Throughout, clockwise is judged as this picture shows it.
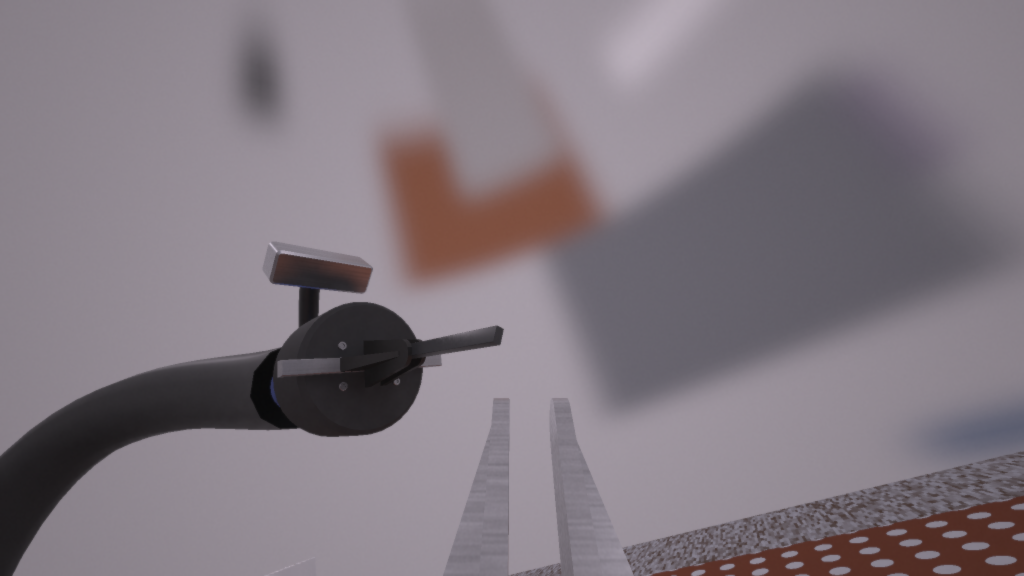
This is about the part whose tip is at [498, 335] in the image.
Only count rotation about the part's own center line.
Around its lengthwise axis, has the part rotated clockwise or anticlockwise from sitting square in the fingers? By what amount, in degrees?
22° clockwise
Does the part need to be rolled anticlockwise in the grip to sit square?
Yes
